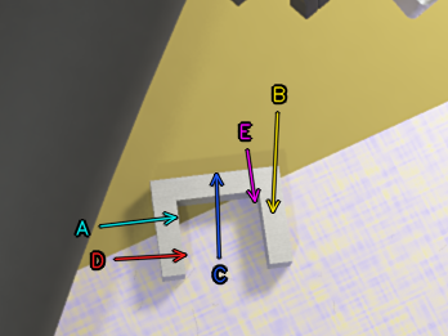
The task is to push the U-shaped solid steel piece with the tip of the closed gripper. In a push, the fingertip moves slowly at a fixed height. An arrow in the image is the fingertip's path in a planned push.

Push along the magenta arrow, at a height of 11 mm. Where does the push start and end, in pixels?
From (247, 150) to (254, 200)

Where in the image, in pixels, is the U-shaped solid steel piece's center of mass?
(218, 213)

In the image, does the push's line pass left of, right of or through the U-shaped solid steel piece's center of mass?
Right of it

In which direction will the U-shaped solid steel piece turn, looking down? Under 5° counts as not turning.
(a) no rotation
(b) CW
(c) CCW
b
